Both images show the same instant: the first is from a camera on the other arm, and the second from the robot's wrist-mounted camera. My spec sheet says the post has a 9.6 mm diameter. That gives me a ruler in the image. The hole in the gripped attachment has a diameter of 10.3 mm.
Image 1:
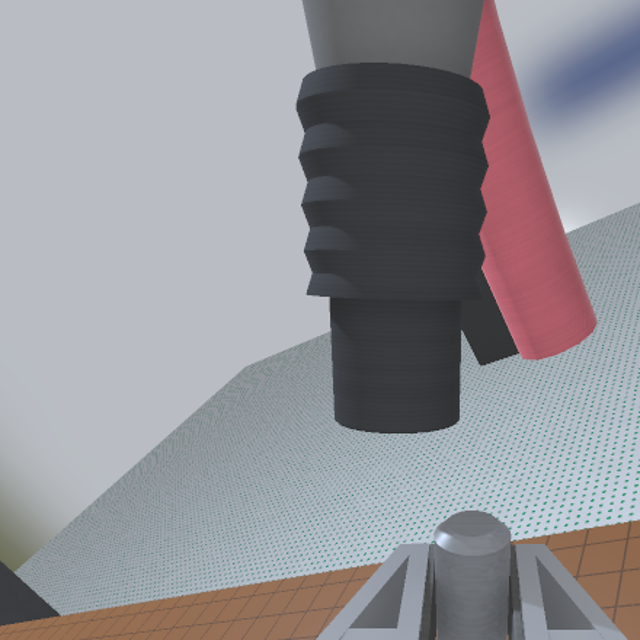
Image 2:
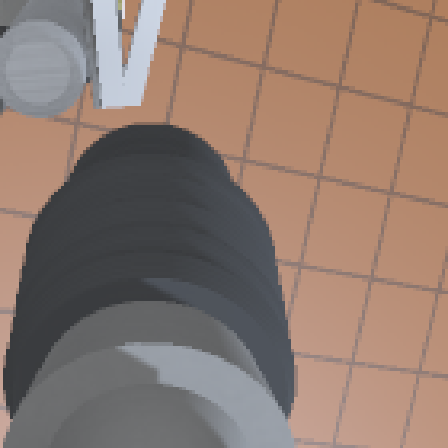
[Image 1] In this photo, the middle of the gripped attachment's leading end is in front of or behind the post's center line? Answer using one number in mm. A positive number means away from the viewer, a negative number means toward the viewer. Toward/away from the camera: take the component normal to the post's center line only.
+13
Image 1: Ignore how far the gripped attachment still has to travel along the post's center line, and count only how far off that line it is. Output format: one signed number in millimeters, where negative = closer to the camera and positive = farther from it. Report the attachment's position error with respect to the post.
13
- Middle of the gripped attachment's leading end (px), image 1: (397, 419)
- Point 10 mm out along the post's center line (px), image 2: (31, 87)
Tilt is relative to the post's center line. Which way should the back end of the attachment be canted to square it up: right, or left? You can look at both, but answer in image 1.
It should be canted left.
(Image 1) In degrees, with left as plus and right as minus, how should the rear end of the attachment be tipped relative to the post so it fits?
+2°
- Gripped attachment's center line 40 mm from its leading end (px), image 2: (149, 419)
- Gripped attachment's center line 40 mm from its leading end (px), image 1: (393, 64)
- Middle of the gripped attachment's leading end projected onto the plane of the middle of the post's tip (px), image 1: (400, 478)
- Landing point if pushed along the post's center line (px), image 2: (149, 184)
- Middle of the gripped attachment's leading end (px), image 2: (150, 203)
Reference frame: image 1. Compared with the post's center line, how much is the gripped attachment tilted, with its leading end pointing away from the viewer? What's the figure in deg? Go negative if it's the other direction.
-9
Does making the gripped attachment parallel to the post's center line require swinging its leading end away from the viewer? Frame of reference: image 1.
Yes
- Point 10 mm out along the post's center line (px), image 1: (472, 448)
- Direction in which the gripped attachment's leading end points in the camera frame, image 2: [0.00, -0.51, 0.86]
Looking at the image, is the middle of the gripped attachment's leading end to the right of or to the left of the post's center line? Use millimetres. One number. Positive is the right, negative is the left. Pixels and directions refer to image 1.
-9
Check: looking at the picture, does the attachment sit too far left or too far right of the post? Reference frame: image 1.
Too far left
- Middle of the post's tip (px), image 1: (472, 522)
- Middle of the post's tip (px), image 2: (38, 72)
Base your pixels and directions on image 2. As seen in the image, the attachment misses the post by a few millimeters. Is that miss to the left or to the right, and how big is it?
To the right, 11 mm
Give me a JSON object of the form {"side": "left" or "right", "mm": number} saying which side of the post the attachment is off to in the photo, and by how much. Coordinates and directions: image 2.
{"side": "right", "mm": 11}
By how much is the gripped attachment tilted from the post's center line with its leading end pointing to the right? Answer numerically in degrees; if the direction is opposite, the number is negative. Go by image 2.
+1
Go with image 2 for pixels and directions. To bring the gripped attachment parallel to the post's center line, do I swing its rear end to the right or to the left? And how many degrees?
Right, 1°
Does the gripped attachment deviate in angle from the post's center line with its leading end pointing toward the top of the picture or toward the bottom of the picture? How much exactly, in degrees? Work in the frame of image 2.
Up, 9°
